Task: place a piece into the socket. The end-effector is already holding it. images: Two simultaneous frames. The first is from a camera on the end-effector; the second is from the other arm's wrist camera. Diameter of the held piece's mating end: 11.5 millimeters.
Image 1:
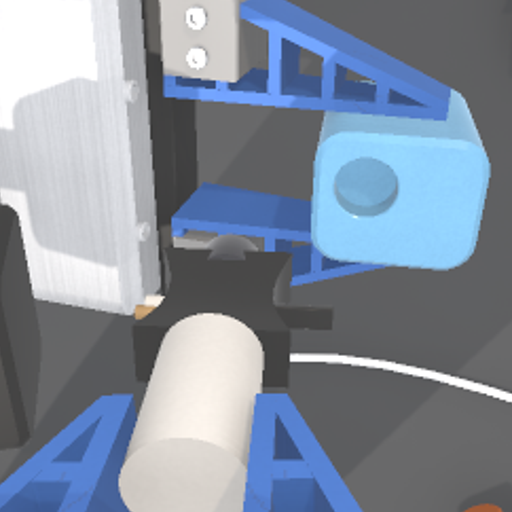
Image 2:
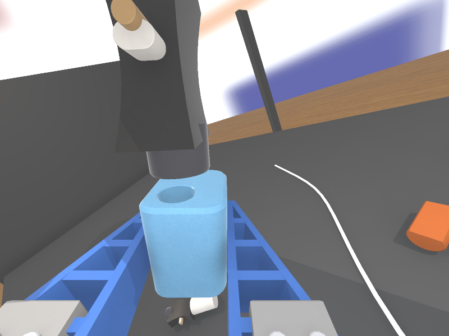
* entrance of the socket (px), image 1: (365, 189)
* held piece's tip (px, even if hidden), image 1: (231, 260)
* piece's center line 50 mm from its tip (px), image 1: (194, 445)
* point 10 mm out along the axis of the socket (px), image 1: (365, 210)
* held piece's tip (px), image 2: (181, 170)
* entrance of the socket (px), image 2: (176, 193)
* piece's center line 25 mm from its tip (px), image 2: (163, 21)
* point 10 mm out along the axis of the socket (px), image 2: (174, 167)
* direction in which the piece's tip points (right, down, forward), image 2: [0.05, 0.96, 0.26]
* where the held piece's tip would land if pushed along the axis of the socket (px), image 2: (187, 243)
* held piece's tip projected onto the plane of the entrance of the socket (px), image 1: (247, 217)
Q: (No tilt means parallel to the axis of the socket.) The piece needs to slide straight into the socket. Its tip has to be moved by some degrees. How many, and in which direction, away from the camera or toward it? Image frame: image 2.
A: 6.1 degrees, away from the camera.
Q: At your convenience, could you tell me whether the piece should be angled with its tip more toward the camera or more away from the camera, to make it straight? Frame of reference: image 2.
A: Away
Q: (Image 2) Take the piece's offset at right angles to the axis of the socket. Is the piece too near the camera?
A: Yes
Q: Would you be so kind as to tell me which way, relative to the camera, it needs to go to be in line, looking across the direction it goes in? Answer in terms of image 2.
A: Away from the camera
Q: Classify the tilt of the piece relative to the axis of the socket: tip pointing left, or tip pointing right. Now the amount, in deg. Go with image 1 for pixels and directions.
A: left, 5.1 degrees
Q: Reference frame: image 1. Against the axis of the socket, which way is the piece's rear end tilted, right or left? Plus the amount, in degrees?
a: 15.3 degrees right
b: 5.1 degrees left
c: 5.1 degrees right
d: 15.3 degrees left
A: c
